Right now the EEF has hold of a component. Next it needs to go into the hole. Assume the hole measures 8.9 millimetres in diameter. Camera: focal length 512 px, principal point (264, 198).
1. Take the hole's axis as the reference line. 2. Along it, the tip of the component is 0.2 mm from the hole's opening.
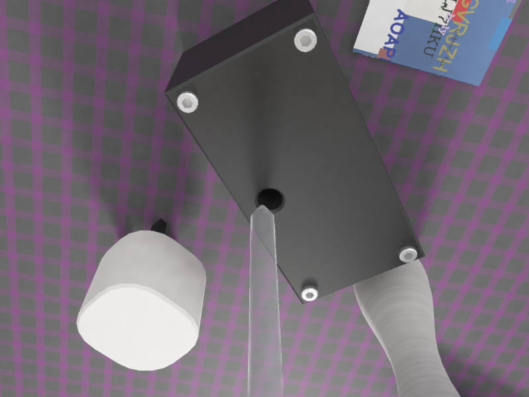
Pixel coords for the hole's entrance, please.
(269, 200)
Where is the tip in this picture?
(262, 207)
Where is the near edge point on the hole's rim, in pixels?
(269, 189)
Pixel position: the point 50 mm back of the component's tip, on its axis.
(264, 307)
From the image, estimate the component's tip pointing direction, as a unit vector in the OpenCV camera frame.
[-0.01, -0.52, 0.85]
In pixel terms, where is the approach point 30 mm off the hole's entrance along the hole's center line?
(271, 253)
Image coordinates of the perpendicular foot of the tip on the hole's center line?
(269, 201)
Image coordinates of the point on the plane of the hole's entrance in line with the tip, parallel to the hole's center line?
(262, 207)
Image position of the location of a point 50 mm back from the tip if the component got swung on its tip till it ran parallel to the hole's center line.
(263, 306)
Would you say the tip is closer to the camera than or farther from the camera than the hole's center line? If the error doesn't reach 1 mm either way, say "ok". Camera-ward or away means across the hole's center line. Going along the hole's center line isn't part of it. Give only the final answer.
farther
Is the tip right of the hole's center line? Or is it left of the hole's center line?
left
